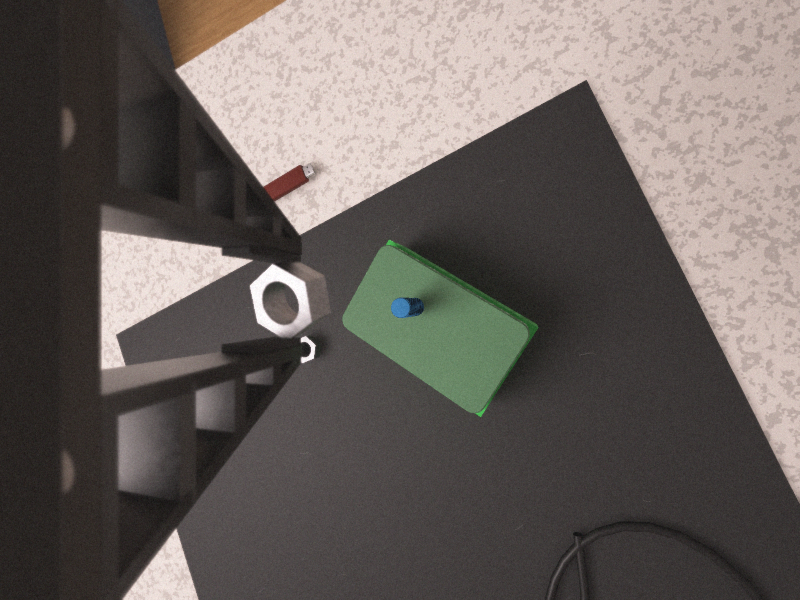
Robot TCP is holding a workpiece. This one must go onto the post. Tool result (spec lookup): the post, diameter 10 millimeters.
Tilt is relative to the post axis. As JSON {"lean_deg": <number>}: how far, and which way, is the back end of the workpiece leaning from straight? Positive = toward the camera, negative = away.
{"lean_deg": -6}
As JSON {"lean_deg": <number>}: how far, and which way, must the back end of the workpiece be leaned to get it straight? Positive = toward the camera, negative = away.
{"lean_deg": 6}
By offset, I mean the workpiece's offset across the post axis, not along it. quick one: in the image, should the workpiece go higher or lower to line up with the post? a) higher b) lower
b
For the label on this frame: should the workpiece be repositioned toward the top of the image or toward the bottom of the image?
Bottom
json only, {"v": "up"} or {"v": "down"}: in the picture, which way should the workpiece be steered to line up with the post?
{"v": "down"}
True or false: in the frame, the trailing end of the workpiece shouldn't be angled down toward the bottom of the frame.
True
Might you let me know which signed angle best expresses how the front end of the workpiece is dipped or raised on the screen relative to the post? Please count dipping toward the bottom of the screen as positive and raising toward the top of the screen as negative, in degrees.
-14°
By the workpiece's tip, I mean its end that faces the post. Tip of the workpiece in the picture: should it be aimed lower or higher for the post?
lower
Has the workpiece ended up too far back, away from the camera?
No
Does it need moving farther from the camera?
Yes.
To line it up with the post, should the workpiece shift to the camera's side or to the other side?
the other side
